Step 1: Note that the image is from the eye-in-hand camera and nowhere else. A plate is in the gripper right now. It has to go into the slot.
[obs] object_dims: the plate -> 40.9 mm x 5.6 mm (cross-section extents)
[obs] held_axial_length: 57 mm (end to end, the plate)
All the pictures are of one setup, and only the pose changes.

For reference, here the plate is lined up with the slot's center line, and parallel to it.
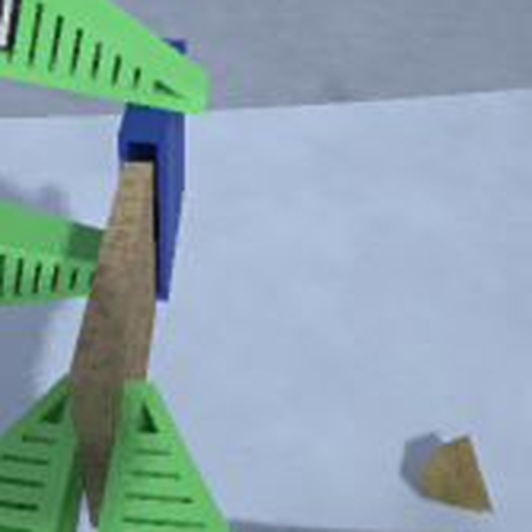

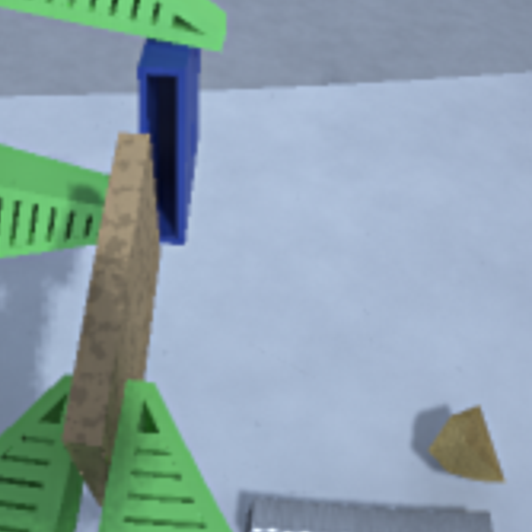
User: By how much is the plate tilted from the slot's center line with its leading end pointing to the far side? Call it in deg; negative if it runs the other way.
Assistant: -19
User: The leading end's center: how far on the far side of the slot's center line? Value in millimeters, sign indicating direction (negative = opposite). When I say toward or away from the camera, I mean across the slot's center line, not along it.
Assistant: -1.0
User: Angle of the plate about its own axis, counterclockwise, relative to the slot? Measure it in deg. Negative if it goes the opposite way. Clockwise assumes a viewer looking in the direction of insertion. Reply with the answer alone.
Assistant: 0
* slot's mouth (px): (162, 162)
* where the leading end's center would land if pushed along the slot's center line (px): (151, 155)

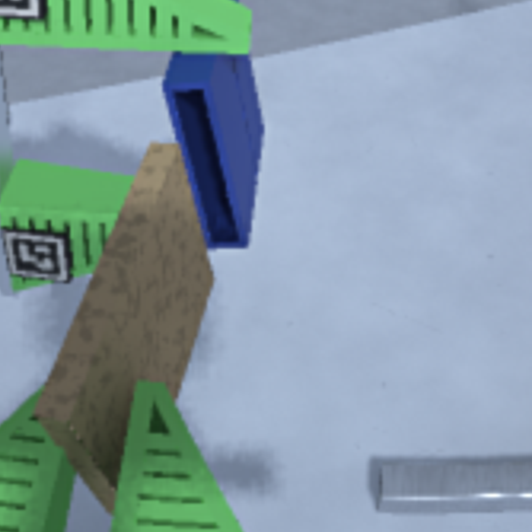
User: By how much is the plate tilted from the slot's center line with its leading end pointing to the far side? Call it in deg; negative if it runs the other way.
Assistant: -9
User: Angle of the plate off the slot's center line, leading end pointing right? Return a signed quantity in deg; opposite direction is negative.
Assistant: 5
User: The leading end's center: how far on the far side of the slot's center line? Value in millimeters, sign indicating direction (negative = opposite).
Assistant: 0.9
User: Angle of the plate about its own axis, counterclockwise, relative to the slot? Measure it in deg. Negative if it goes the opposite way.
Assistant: -3
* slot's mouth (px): (207, 172)
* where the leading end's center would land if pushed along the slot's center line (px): (195, 172)

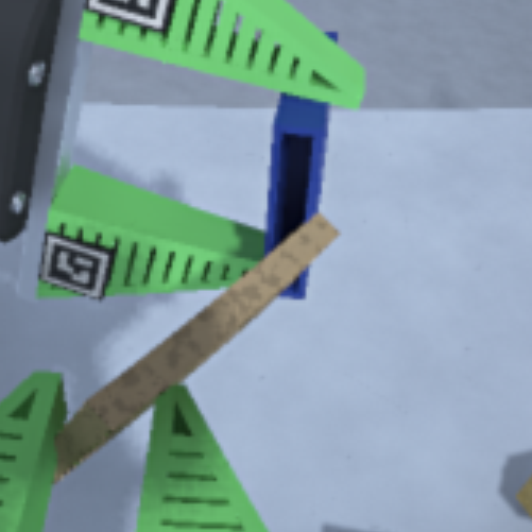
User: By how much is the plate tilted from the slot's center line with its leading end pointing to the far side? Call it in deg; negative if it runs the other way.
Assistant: -4
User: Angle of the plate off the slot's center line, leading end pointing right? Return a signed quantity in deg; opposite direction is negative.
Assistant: 28
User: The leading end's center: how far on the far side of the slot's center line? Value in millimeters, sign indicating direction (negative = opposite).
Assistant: 3.7
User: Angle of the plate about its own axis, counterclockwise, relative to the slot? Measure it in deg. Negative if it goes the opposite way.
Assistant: -28
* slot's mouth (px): (289, 219)
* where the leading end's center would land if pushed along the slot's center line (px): (289, 233)

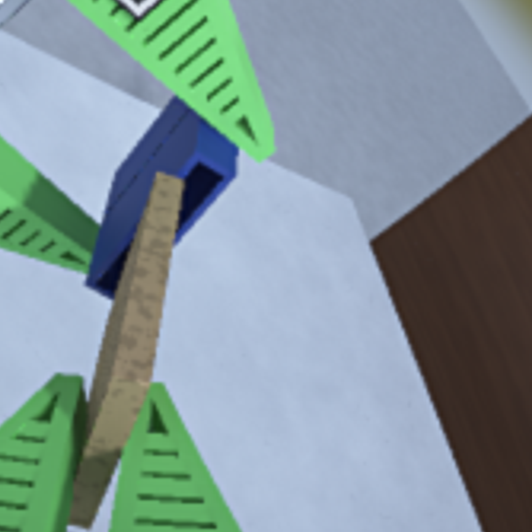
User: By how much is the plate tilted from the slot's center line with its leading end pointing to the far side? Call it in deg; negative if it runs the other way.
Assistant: 4
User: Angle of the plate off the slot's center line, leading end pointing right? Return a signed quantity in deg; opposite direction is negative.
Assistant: 1
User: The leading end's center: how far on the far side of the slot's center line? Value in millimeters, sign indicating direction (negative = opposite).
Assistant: 3.6
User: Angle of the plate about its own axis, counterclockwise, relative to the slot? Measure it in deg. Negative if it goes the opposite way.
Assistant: 17
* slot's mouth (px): (155, 234)
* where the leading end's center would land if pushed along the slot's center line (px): (144, 245)
